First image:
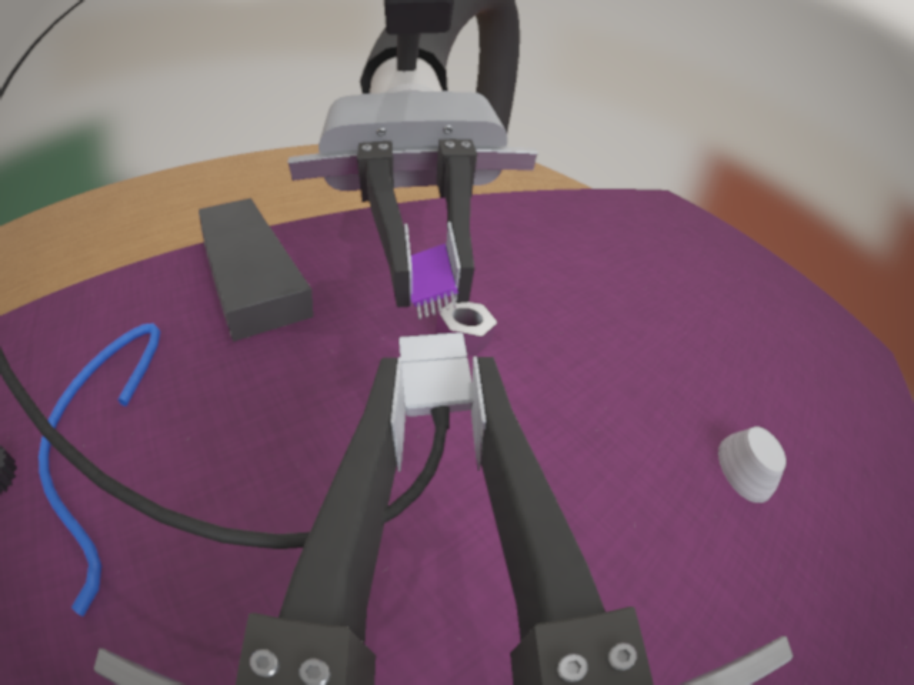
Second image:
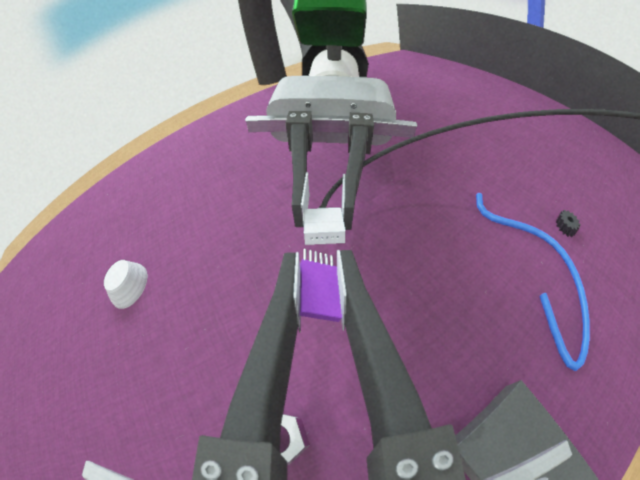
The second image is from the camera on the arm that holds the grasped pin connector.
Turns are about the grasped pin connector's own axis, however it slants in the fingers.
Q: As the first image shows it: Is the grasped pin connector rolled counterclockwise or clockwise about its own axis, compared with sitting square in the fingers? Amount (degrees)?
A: Counterclockwise, 22°
